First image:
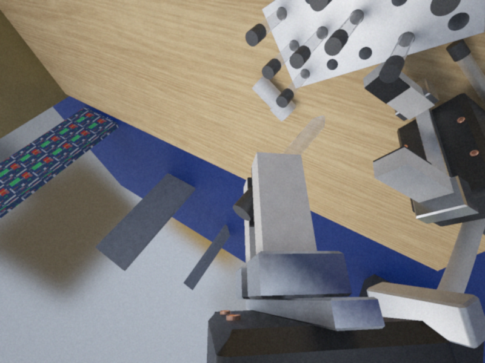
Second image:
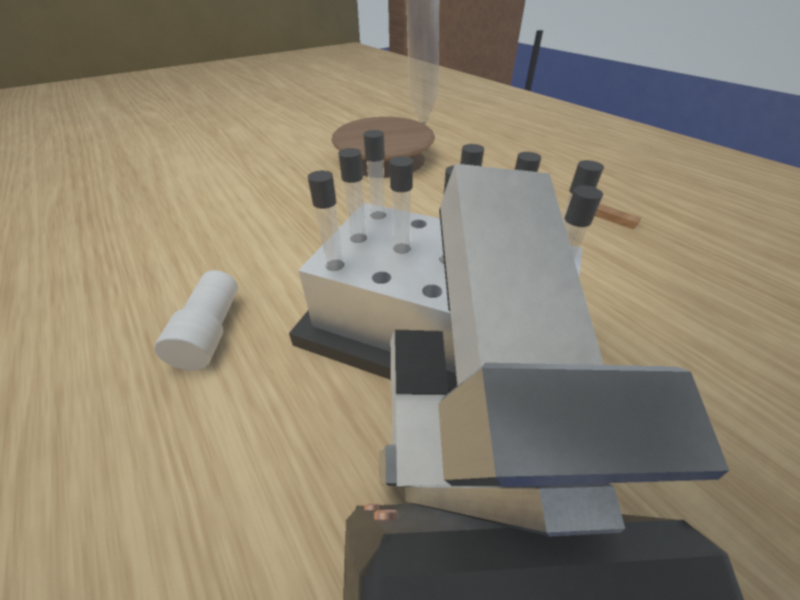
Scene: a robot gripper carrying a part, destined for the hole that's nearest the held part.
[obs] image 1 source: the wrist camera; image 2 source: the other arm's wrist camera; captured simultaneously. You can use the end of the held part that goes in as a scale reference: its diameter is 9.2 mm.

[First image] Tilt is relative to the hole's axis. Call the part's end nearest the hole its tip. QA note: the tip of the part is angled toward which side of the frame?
Right
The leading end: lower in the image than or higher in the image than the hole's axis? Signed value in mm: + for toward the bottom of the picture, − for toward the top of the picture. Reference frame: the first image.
7.0
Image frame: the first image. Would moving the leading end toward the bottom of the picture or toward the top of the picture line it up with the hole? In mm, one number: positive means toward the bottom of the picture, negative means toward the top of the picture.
-7.0
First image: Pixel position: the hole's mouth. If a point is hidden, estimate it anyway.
(365, 53)
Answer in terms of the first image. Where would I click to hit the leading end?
(323, 117)
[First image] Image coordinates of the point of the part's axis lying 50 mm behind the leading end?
(282, 164)
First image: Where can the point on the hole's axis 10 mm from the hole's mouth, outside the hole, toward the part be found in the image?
(361, 59)
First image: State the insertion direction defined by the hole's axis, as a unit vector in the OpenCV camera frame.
[0.53, -0.71, 0.46]
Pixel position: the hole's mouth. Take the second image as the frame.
(432, 291)
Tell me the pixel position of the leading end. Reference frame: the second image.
(423, 122)
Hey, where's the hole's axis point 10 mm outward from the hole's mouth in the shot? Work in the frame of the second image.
(433, 275)
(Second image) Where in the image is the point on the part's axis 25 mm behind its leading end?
(423, 29)
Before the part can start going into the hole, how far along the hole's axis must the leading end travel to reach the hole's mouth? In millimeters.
77.6 mm
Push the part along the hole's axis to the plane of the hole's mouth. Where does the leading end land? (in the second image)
(417, 294)
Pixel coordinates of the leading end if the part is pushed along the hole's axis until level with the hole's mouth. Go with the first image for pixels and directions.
(359, 61)
